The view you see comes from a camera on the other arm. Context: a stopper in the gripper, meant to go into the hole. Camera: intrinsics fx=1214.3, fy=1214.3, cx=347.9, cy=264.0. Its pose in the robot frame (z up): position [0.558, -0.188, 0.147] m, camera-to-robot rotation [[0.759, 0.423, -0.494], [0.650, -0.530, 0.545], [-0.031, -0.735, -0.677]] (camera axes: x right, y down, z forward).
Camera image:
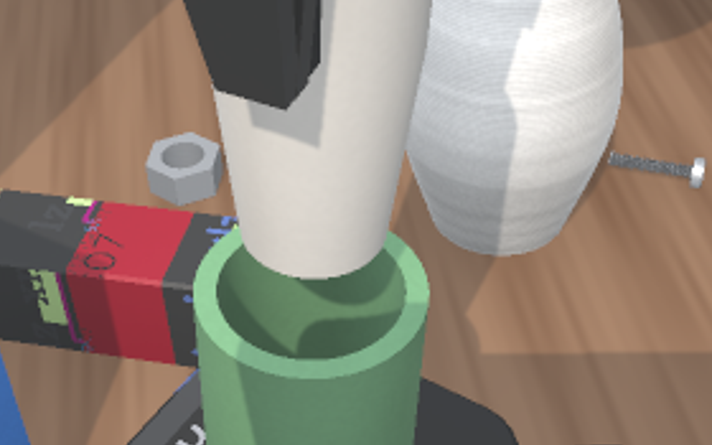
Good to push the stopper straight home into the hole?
Yes. It's lined up and straight, so push it straight in.
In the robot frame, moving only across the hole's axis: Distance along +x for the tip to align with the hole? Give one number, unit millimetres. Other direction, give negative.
0
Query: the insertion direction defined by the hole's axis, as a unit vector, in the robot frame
[-0.07, -0.01, -1.00]
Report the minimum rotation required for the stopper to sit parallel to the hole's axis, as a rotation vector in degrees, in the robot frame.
[0, 0, 0]
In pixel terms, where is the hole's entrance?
(311, 288)
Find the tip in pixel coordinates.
(313, 226)
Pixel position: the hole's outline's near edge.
(310, 360)
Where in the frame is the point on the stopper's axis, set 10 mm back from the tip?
(314, 144)
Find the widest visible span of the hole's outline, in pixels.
190
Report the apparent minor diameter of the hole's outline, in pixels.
136
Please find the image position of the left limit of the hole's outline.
(216, 287)
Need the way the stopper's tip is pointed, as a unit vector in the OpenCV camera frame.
[-0.03, 0.71, 0.70]
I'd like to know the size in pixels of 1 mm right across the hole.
10.0
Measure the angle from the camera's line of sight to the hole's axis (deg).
44
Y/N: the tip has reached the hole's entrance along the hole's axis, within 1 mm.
No
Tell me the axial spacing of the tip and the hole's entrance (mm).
8
